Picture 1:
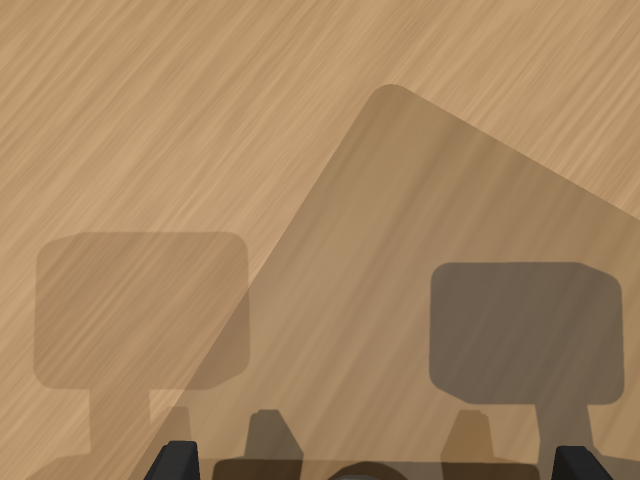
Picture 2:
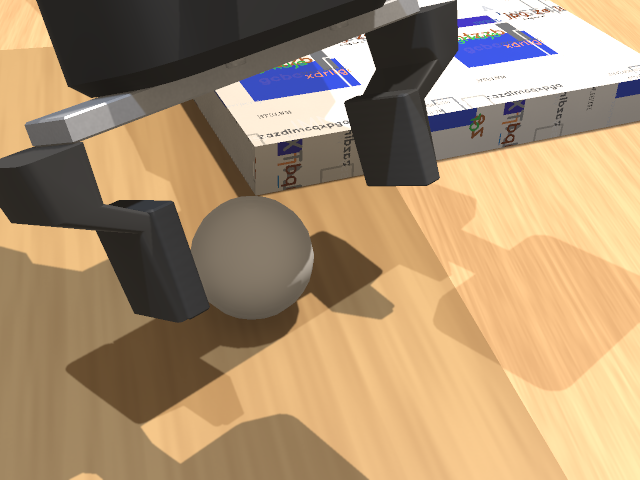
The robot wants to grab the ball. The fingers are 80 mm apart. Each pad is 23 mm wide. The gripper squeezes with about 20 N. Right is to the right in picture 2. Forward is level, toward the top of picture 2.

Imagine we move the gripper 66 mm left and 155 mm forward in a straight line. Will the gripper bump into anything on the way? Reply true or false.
false
